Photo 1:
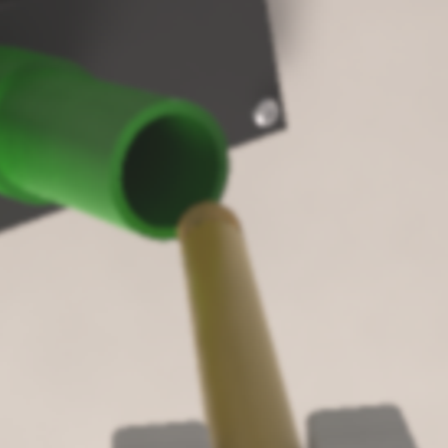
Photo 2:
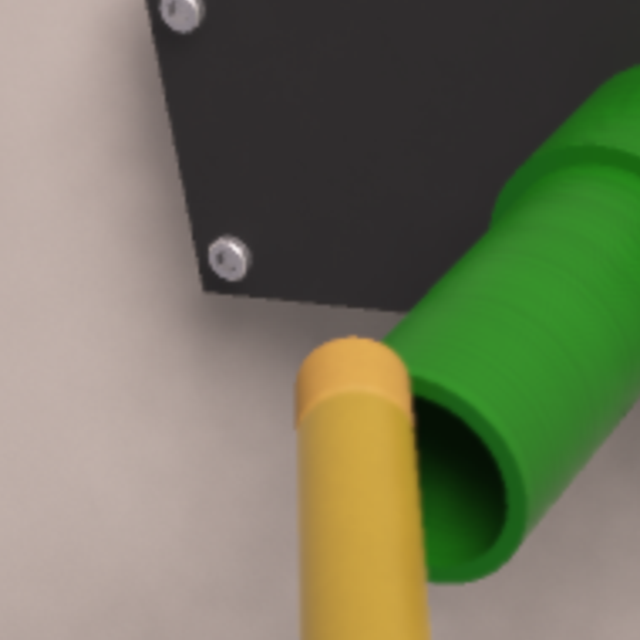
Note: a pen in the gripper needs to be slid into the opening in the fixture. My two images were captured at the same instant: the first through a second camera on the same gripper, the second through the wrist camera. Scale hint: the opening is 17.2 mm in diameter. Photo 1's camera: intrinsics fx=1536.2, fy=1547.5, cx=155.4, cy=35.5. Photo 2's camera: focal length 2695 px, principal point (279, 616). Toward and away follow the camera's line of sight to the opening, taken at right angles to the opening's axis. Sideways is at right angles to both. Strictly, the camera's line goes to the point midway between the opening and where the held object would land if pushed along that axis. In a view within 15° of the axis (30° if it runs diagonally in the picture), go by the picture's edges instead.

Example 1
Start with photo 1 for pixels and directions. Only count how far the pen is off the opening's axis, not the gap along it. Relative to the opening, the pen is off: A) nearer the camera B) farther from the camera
B
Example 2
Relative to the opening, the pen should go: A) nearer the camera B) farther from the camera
A
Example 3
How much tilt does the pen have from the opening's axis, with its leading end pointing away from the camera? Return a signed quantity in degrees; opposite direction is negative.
26
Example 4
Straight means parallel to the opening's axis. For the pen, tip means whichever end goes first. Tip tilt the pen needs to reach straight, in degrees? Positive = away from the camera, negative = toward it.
-26°
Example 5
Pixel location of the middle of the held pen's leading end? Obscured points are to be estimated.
(209, 231)
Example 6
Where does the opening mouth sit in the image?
(171, 171)
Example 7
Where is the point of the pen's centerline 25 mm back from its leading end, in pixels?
(221, 289)
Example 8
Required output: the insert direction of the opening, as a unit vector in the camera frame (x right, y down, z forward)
[-0.51, -0.09, 0.85]
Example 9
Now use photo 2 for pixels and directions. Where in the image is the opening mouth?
(416, 480)
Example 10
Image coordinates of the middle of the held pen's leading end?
(351, 382)
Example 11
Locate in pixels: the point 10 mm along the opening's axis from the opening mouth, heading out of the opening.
(361, 542)
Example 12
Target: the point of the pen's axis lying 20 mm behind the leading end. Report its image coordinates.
(358, 511)
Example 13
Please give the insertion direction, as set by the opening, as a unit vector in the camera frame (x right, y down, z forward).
[0.48, -0.54, 0.69]
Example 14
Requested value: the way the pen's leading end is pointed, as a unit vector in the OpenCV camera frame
[0.00, -0.56, 0.83]
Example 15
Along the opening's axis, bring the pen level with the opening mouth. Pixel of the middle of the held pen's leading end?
(362, 370)
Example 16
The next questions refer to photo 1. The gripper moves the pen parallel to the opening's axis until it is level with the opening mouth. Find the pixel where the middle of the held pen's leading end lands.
(202, 228)
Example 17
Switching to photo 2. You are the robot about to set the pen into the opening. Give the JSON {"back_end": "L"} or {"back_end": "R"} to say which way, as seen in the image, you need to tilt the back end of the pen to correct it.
{"back_end": "L"}
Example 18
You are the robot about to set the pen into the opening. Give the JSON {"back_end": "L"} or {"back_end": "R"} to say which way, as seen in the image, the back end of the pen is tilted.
{"back_end": "R"}
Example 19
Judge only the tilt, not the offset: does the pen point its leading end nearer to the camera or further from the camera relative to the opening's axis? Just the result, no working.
Further
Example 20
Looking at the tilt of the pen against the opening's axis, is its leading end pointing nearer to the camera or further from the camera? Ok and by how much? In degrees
20° further
